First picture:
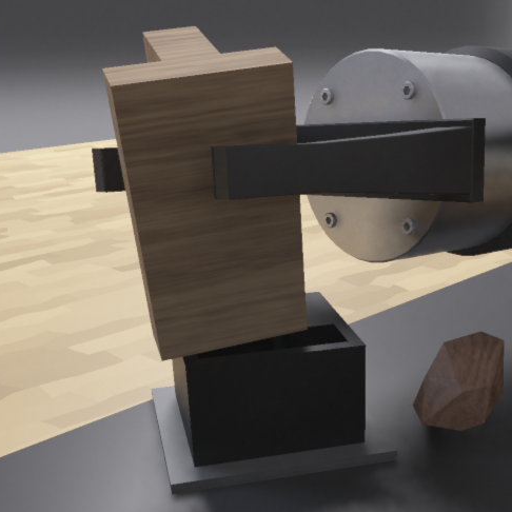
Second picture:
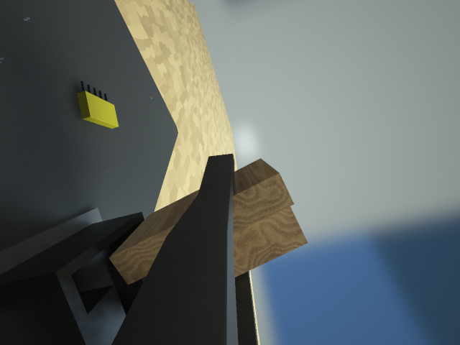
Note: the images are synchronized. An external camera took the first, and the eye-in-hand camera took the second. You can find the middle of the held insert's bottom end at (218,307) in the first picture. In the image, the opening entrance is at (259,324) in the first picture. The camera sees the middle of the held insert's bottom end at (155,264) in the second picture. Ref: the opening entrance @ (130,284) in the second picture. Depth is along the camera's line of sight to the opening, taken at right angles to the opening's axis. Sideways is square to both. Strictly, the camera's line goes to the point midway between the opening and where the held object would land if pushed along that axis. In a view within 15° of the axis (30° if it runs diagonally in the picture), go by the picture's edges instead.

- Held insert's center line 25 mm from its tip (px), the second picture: (199,243)
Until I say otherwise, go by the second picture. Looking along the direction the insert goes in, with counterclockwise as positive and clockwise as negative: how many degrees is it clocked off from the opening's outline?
3.6°
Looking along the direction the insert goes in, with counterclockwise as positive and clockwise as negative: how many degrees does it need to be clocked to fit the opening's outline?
-3.6°
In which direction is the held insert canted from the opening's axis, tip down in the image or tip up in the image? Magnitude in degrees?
12.7 degrees down
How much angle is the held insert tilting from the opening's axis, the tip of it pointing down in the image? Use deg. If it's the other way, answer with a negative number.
12.7
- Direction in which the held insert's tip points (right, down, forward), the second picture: [-0.89, 0.45, 0.05]
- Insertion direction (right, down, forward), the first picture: [0.01, 0.91, 0.41]
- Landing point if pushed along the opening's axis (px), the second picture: (143,267)
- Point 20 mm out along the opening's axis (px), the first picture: (256,259)
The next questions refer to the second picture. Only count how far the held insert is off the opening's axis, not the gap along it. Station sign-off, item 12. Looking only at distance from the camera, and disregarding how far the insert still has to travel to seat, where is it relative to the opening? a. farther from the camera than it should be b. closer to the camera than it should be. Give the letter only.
a
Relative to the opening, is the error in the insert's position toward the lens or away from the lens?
Away from the lens
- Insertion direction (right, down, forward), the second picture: [-0.96, 0.24, 0.10]
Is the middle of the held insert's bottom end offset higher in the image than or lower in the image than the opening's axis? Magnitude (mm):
6.2 mm higher
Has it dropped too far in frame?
No
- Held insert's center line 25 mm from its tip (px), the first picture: (208,230)
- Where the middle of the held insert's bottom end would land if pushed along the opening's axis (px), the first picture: (220,328)
